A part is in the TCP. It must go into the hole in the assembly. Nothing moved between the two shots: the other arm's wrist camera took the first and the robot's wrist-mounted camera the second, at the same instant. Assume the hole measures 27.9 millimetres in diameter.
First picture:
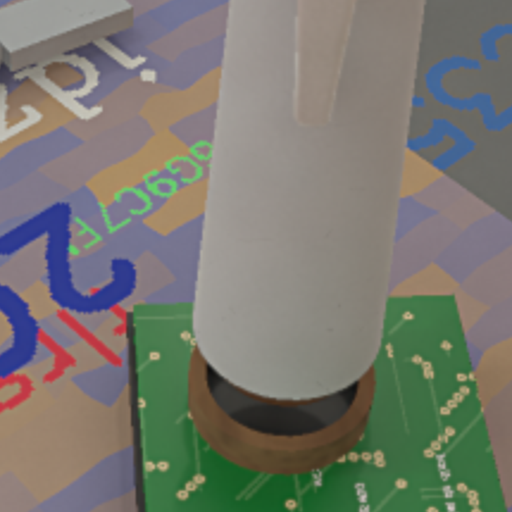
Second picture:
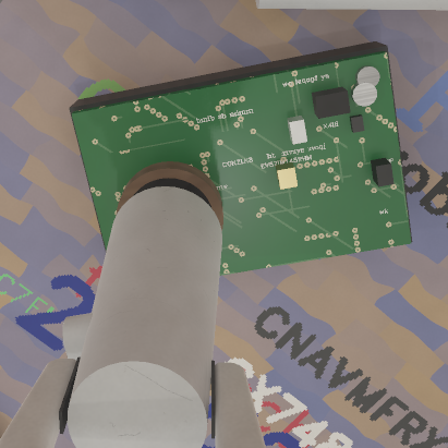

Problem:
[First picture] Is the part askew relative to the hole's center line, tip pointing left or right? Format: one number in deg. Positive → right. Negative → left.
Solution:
0
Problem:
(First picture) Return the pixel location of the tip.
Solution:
(284, 347)
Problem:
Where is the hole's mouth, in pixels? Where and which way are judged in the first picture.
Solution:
(282, 374)
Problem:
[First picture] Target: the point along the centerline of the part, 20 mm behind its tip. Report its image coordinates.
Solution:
(294, 269)
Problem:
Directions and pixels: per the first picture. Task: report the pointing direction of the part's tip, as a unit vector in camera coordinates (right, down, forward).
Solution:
[-0.08, 0.55, 0.83]
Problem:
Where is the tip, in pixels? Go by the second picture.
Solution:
(168, 230)
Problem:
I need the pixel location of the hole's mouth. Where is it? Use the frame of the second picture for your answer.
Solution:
(169, 219)
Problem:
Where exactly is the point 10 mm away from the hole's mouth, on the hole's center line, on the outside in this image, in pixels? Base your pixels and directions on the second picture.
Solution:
(167, 233)
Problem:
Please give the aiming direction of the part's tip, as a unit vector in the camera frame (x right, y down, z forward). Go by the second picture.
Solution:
[0.04, -0.24, 0.97]
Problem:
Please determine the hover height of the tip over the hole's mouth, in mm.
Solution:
7.4
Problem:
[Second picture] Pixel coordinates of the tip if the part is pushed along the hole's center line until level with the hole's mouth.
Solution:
(169, 220)
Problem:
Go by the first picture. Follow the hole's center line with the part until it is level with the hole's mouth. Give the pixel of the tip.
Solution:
(281, 373)
